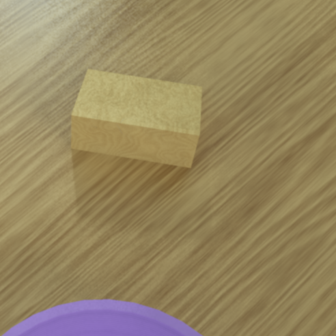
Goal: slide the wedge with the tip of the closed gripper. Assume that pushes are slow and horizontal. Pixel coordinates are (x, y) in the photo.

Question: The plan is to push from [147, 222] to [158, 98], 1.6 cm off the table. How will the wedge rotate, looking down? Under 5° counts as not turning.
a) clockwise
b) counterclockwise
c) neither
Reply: b

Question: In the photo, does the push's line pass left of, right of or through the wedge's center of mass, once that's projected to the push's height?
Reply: Right of it

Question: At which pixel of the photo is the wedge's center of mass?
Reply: [137, 117]
